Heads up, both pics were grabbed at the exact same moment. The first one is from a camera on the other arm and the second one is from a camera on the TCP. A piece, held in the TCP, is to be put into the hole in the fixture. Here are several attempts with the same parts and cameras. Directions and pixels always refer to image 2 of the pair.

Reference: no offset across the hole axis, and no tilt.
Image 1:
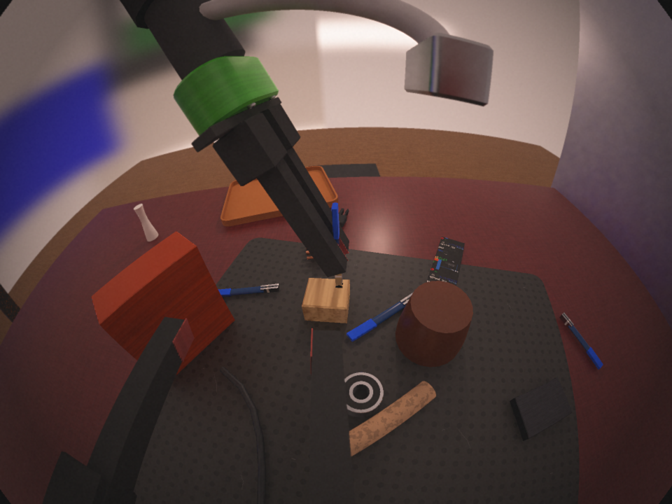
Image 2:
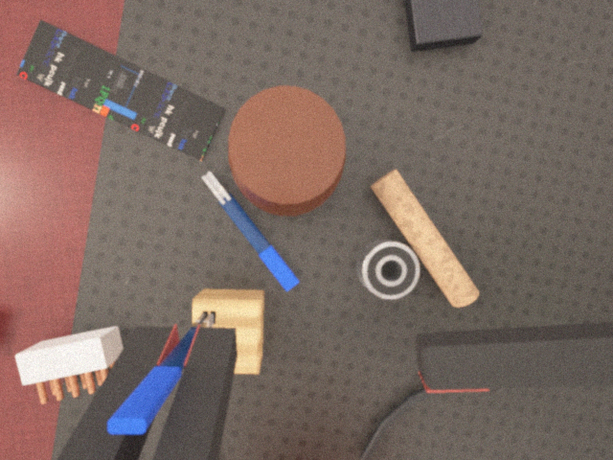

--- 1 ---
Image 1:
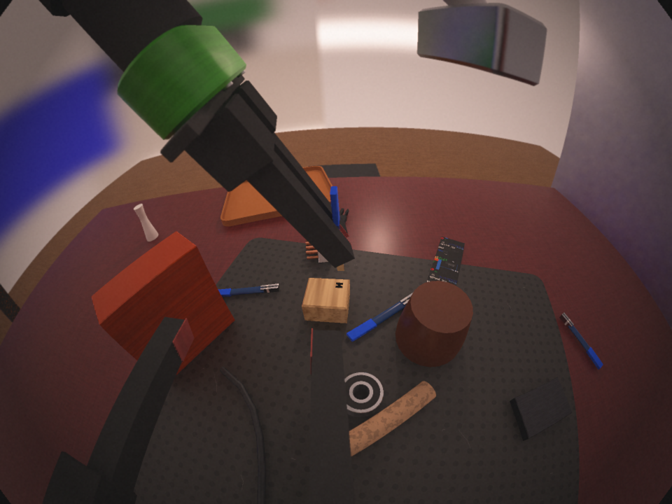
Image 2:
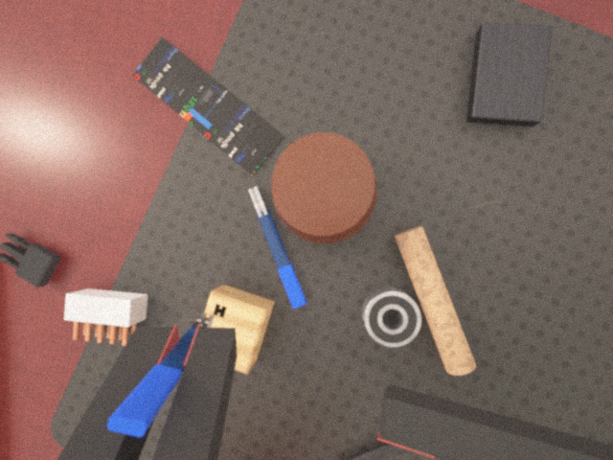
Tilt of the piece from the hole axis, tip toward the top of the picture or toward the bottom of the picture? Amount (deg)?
Up, 3°

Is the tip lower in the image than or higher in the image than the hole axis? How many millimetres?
Higher, 1.8 mm

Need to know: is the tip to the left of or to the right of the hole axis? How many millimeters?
Right, 2.6 mm

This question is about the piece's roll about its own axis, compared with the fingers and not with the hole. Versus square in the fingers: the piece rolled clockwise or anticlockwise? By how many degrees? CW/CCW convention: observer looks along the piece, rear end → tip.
Clockwise, 14°

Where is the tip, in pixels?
(207, 319)

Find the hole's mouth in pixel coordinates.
(219, 310)

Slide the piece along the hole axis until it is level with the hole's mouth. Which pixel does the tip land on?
(224, 307)
